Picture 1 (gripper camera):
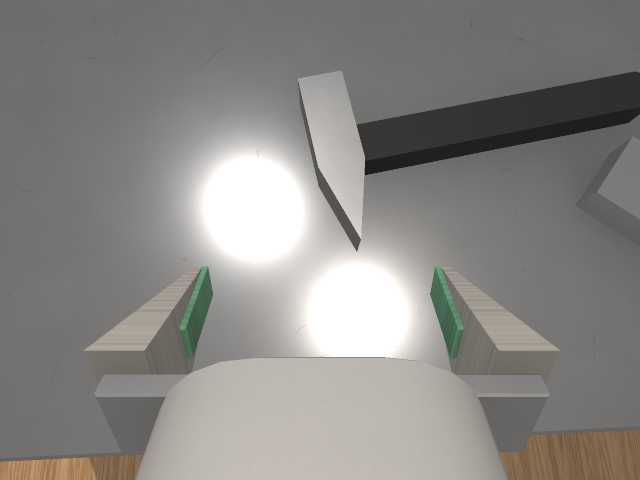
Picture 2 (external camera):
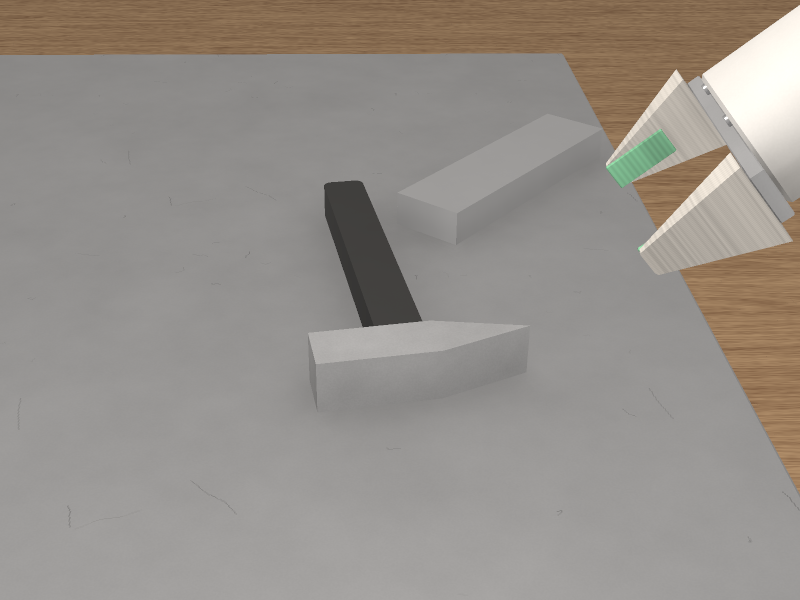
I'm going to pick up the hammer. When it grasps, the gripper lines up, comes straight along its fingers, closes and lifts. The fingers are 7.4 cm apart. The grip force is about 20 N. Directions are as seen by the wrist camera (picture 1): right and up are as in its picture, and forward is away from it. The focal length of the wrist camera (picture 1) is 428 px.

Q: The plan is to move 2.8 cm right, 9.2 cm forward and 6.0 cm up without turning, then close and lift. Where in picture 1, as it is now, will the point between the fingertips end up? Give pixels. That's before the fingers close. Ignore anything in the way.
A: (370, 154)

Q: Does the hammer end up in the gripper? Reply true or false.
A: true
